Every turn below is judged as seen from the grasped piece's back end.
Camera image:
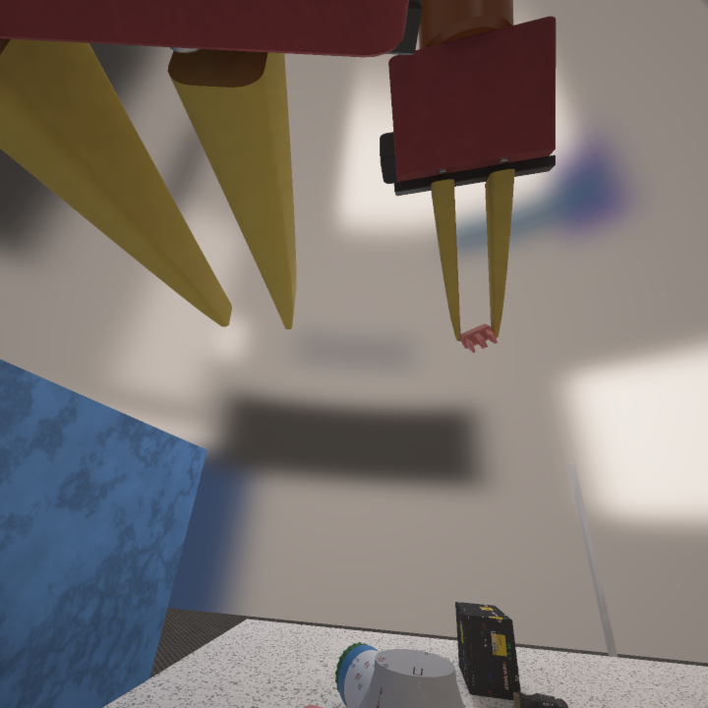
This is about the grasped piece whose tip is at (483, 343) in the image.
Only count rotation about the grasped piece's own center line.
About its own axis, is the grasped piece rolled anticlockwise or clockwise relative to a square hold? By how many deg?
21 deg clockwise
